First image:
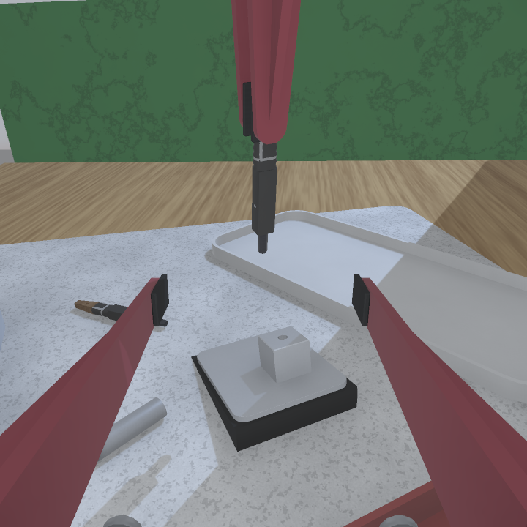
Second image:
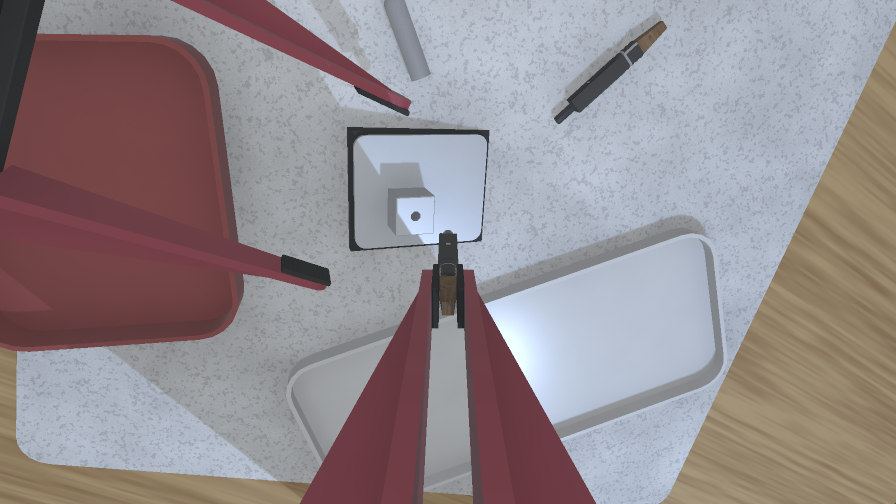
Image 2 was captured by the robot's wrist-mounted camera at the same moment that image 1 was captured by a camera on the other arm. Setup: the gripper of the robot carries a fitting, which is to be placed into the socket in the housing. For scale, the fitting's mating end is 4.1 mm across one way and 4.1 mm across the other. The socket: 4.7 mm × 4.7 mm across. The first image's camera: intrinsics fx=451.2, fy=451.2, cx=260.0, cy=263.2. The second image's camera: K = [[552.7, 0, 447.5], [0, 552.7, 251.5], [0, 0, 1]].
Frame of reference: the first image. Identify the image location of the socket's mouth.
x=282, y=337
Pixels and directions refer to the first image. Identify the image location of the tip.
x=262, y=251
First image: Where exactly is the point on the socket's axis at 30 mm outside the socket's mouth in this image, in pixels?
x=277, y=278
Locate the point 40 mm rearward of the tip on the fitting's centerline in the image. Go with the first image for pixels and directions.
x=264, y=168
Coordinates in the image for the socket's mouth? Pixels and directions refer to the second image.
x=415, y=216
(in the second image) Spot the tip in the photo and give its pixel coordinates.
x=448, y=234
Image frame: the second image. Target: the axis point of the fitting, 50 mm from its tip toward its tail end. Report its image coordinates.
x=448, y=282
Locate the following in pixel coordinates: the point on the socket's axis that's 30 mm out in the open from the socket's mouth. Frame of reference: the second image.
x=435, y=237
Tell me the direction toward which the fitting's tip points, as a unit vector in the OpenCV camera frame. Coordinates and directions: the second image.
[0.00, -0.33, 0.94]
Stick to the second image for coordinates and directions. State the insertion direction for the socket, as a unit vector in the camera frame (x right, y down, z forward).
[-0.33, -0.35, 0.88]
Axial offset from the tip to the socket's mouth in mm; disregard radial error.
44.1 mm
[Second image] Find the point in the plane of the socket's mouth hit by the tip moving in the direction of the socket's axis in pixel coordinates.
x=416, y=204
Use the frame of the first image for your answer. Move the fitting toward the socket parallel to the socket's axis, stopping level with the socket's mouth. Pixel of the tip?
x=271, y=340
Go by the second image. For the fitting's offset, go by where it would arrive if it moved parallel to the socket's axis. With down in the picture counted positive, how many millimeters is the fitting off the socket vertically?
-5.9 mm
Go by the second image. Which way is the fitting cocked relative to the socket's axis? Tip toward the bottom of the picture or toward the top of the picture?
Down
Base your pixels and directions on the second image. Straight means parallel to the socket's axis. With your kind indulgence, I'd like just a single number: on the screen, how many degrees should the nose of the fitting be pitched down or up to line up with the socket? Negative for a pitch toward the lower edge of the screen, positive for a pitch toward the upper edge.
+2°
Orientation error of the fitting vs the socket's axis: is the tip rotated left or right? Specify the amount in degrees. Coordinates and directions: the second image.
Right, 19 deg
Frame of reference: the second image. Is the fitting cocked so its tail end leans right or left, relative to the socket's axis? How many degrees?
Left, 19 deg
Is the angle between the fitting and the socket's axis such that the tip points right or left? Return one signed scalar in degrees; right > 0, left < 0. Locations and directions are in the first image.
-6
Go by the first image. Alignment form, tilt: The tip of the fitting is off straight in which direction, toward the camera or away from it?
The tip is off straight by 19° away from the camera.
